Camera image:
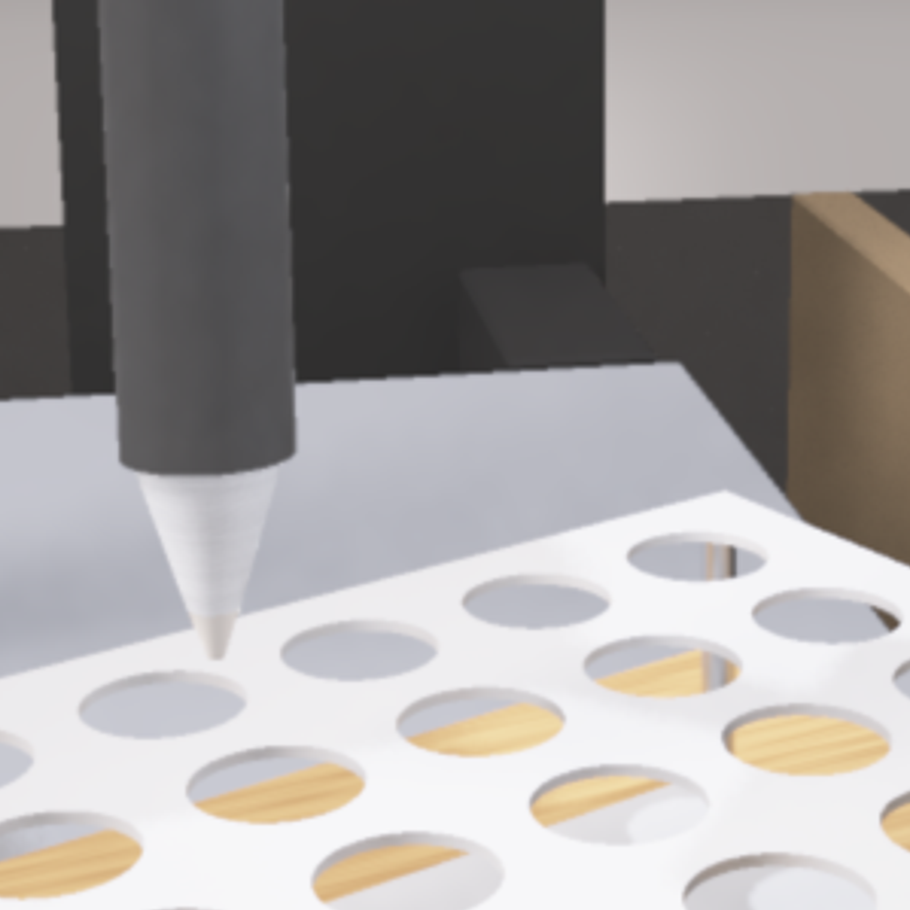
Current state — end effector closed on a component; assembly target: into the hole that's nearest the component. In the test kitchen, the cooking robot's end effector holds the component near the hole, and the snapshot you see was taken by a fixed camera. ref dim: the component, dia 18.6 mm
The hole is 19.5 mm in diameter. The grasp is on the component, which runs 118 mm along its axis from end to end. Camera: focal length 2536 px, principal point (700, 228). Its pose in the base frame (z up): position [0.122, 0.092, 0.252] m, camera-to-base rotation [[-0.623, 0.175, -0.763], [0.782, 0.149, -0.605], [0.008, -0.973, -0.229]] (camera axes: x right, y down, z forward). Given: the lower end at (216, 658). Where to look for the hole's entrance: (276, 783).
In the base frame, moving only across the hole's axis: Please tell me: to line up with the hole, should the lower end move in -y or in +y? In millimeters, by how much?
+y, 5 mm
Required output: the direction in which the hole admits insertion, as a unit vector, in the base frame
[0.00, 0.00, -1.00]
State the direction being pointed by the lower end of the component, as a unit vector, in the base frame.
[0.05, 0.06, -1.00]
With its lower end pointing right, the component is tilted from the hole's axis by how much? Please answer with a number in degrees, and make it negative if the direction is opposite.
0.1
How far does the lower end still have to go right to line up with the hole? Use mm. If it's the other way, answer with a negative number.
6
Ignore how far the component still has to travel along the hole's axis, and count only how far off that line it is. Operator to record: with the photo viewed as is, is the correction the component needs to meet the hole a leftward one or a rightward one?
Rightward
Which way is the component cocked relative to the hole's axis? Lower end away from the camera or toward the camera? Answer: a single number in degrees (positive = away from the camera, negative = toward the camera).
-4.1
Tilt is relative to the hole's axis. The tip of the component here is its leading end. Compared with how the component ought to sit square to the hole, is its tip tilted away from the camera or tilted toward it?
Toward it
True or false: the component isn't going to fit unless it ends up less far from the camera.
True
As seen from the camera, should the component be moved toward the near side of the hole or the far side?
near
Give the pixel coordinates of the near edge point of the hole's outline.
(279, 823)
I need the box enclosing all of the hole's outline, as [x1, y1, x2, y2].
[185, 744, 366, 824]
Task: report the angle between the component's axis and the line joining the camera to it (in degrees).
71.6°
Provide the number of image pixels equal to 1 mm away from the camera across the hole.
4.0
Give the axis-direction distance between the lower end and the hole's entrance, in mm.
14 mm
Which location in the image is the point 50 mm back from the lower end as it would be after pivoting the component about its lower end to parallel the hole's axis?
(198, 203)
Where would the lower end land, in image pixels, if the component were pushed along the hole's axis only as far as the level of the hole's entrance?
(220, 782)
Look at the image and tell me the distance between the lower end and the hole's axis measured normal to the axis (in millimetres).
6 mm
